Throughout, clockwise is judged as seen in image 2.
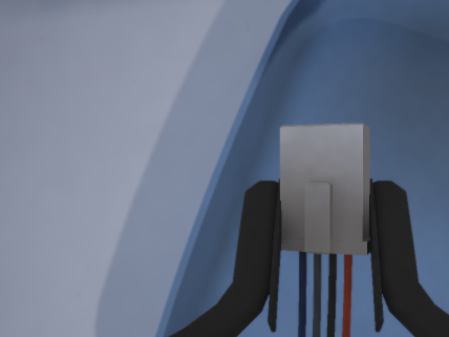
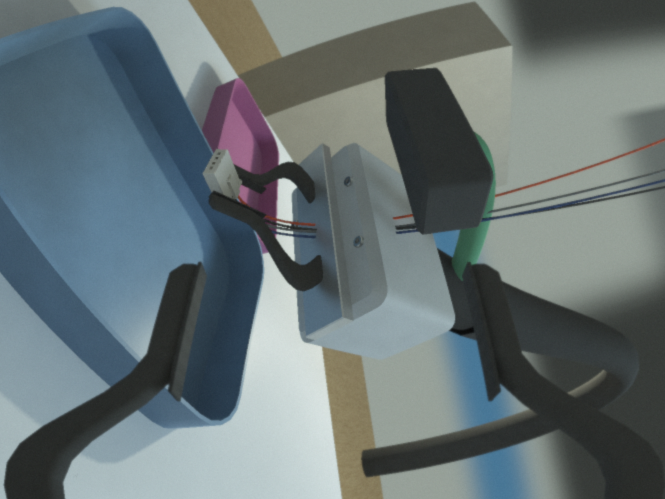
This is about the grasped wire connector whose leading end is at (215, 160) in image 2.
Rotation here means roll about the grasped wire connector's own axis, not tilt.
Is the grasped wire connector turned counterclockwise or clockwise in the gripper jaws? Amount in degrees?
17.3° clockwise
